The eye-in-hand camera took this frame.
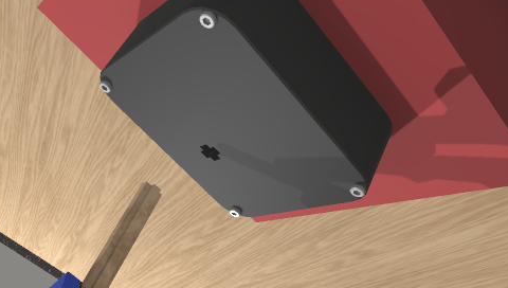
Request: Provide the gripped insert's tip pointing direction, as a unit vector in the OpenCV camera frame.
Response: [0.43, -0.78, 0.46]

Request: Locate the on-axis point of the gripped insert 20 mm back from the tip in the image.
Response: (124, 236)

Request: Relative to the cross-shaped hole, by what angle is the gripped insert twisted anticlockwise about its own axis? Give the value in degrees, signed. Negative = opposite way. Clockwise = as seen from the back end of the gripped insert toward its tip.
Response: 1

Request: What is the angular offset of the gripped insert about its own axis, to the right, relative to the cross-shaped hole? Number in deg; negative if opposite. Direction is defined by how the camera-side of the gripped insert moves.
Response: -1

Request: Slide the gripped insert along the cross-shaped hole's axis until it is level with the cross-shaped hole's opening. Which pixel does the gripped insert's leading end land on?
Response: (187, 132)

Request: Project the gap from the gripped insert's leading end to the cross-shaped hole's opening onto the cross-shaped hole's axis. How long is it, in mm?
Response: 26.6 mm

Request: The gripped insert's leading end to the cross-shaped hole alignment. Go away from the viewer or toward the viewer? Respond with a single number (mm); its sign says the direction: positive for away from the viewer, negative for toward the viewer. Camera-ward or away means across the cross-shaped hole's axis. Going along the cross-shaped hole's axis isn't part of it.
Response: 3.2

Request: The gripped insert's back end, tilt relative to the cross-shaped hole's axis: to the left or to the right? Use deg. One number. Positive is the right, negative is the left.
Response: 2

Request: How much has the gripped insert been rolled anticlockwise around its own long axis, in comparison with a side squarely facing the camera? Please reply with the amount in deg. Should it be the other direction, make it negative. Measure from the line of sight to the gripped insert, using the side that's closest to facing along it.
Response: -21

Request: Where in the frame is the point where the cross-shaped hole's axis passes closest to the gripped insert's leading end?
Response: (176, 209)

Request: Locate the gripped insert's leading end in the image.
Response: (151, 189)
